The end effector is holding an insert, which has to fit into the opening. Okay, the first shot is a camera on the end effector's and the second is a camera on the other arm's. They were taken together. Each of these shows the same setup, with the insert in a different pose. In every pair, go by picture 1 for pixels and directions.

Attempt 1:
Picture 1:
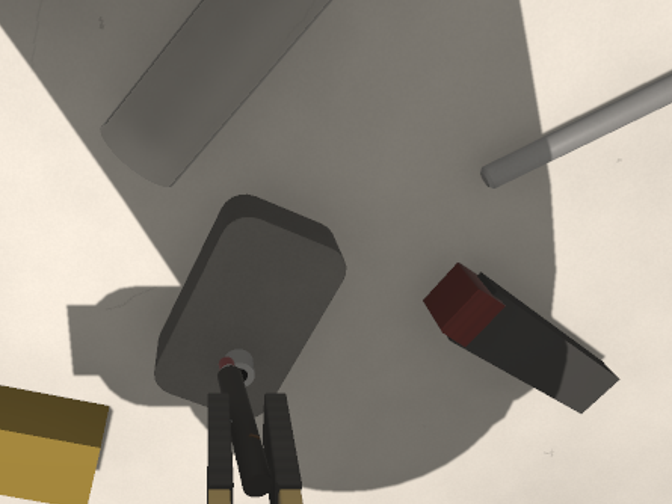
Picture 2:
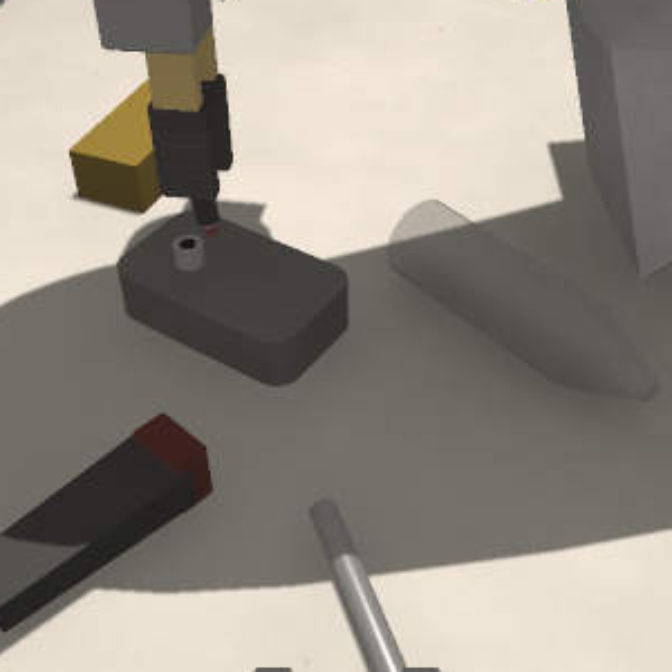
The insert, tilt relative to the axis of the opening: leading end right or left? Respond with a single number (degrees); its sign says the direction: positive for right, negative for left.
-8

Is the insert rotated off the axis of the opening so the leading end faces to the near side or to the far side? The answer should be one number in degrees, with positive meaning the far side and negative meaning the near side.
-2

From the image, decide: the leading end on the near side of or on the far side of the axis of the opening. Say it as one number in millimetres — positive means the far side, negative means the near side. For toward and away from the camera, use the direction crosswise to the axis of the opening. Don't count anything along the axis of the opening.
-6

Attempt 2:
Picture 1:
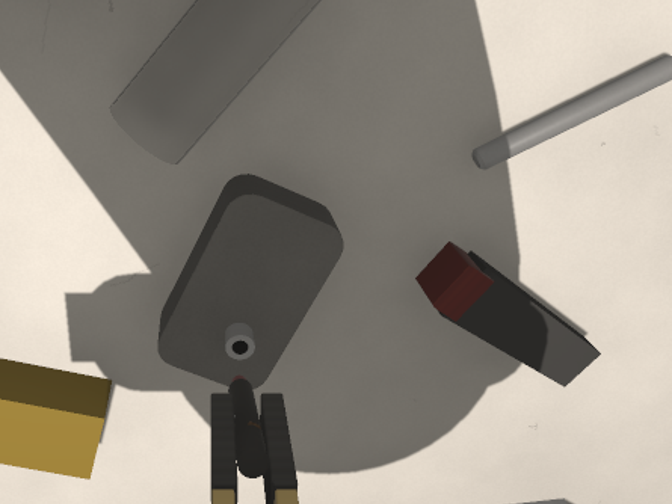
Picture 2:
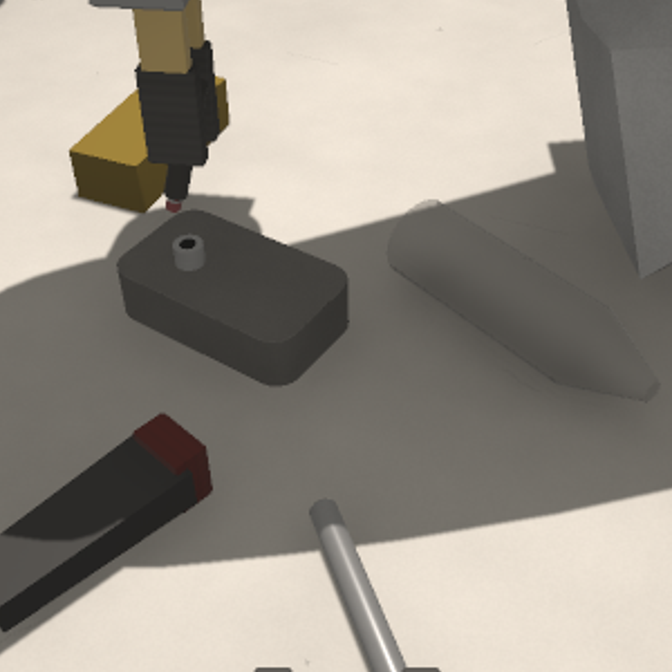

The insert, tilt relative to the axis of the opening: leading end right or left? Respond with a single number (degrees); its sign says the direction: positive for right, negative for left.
-2

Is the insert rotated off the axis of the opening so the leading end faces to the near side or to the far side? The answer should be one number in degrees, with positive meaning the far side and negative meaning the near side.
15

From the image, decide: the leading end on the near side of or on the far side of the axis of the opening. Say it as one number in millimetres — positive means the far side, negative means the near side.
3

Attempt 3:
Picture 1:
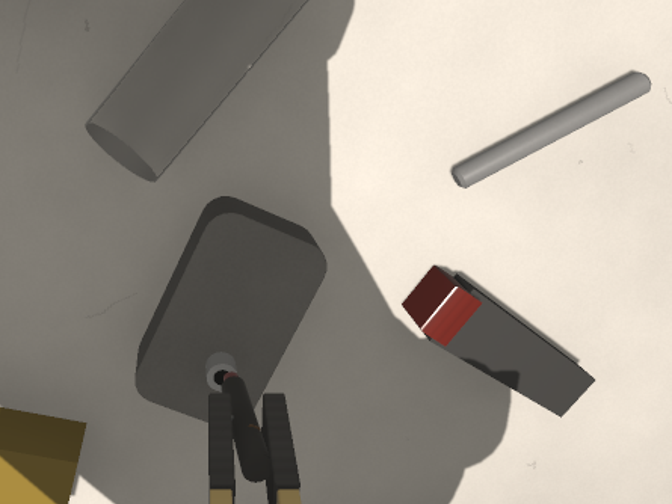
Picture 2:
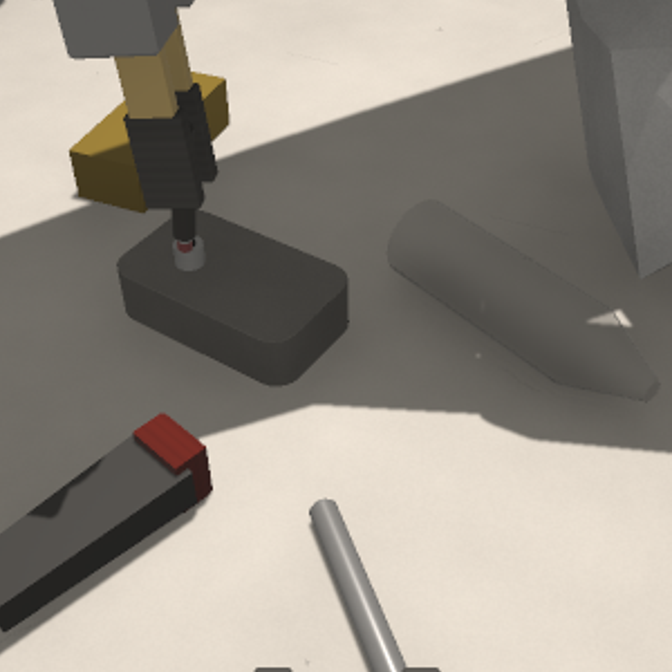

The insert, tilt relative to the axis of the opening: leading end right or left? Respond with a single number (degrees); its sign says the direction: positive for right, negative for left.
-4

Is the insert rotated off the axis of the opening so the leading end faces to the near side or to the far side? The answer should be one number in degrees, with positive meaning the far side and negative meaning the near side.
6

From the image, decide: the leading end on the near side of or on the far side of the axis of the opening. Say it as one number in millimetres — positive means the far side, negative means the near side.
0

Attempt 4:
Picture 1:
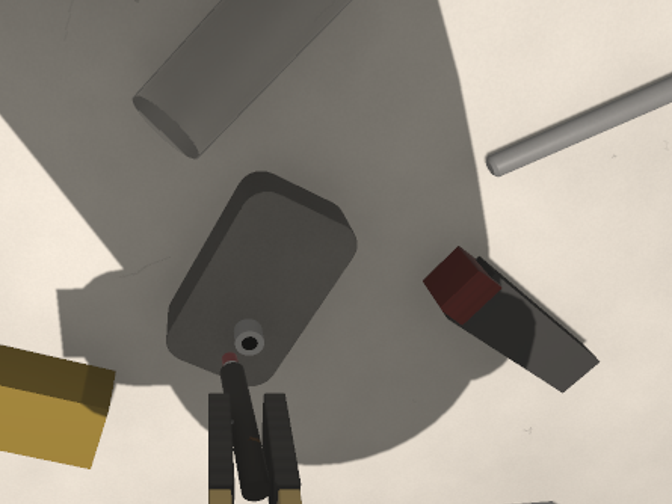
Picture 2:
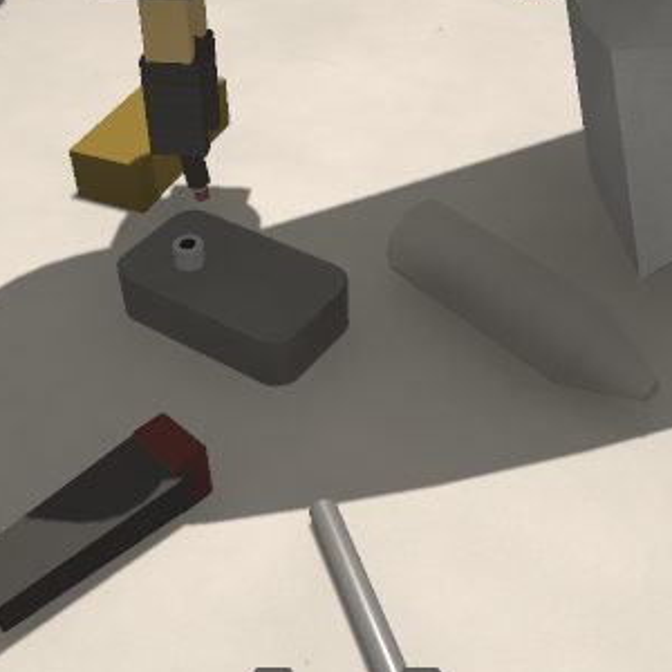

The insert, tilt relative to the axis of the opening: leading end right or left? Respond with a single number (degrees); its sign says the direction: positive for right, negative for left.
-5

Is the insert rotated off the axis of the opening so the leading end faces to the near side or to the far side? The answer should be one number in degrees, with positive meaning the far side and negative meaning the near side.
-6

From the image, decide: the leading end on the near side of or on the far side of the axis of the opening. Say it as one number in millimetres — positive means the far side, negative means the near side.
-4

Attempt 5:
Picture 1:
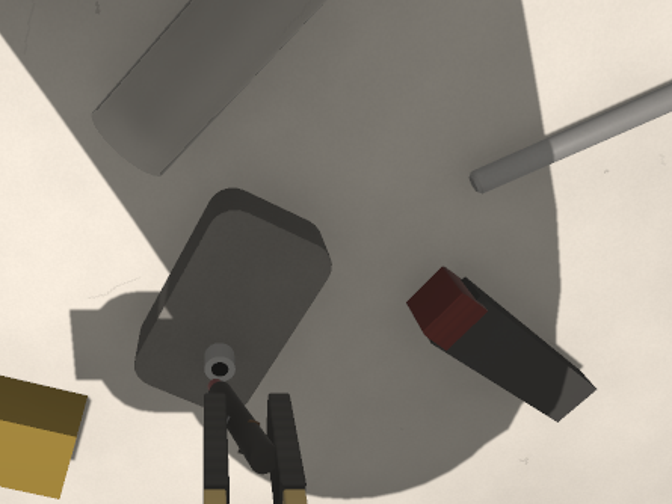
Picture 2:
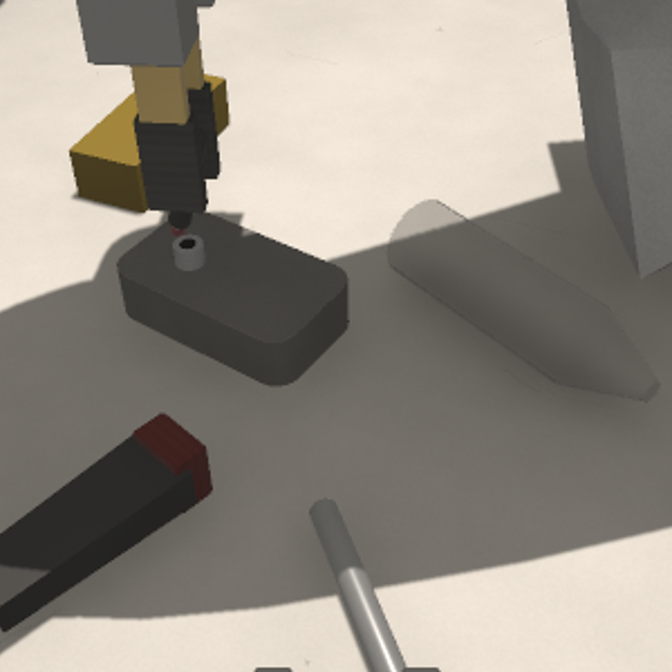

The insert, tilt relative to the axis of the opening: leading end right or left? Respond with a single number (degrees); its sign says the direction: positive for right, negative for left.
-14

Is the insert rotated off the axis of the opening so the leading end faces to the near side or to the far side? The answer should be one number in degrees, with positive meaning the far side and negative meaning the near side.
17

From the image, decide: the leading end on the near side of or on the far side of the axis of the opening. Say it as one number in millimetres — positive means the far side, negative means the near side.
3
